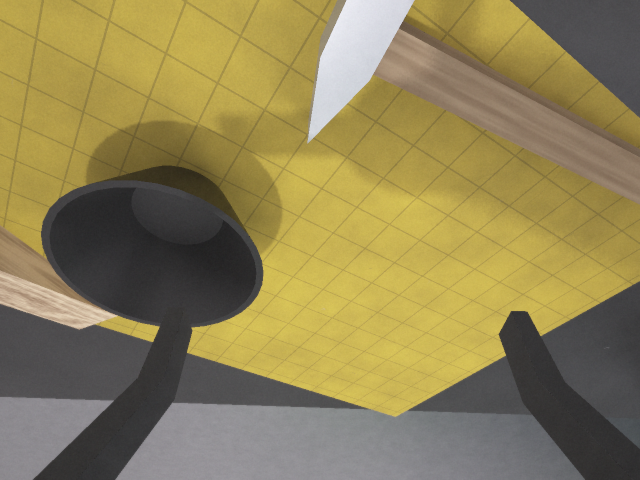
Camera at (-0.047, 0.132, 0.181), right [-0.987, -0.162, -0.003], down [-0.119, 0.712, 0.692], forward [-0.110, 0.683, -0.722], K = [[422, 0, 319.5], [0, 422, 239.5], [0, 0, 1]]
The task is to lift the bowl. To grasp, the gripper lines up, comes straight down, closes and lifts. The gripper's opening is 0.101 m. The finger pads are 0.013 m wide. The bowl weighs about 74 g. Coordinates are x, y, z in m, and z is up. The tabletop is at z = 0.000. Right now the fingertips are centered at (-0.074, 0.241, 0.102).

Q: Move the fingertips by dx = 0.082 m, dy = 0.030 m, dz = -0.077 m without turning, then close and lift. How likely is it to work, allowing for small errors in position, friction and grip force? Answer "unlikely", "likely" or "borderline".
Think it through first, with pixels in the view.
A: Open fingertips: (54, 206) and (265, 208)
Their height above the table: 0.025 m
Way in: clear.
The fingers overlap it by 0.019 m from their tips.
Width at the pads: 0.095 m
Once gripped, the pads press on it about 20° from head-on.
Weight: about 74 g
Center of mass: (170, 232), 0.022 m horizontally from the middle of where it's gripped
The pads can hold that.
Answer: likely
